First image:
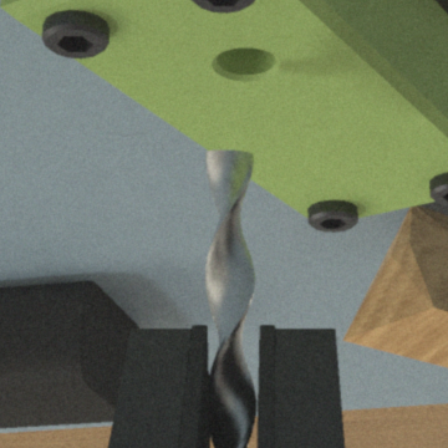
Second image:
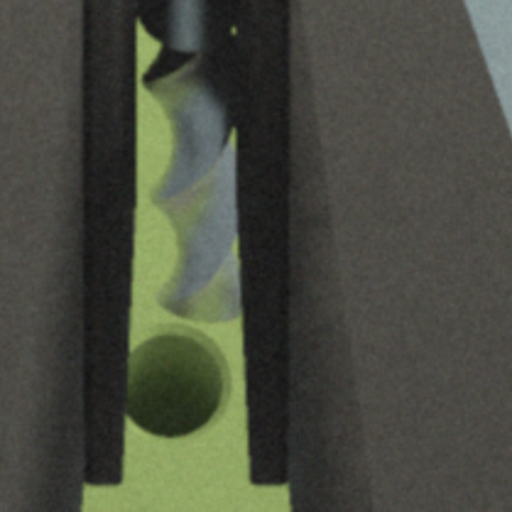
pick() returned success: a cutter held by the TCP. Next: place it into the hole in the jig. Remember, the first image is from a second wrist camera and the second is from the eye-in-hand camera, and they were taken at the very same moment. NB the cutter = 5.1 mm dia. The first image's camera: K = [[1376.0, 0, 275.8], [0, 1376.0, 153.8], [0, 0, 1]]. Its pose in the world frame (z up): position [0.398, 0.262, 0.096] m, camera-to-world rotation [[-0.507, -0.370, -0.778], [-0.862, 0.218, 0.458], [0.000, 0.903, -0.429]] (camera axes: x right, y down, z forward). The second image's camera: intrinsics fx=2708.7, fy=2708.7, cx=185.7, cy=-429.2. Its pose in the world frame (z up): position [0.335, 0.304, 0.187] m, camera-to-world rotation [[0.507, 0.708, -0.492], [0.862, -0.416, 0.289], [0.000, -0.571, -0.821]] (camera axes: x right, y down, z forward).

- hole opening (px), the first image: (246, 65)
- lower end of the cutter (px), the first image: (229, 153)
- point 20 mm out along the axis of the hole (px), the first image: (244, 239)
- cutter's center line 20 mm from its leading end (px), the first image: (230, 341)
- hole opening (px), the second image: (170, 382)
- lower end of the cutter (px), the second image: (199, 302)
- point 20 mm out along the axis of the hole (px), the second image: (168, 262)
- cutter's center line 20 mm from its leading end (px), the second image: (193, 139)
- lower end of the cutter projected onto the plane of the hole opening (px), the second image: (198, 359)
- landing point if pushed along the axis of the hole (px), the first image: (230, 71)
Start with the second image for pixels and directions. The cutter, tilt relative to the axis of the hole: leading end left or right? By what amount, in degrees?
1° right
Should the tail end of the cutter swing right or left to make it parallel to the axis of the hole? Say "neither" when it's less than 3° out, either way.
neither
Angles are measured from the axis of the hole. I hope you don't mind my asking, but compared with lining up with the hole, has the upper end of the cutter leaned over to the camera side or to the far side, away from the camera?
Far side
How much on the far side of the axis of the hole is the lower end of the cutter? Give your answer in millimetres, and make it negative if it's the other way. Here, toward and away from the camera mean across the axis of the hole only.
1.4
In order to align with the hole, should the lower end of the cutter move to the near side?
yes
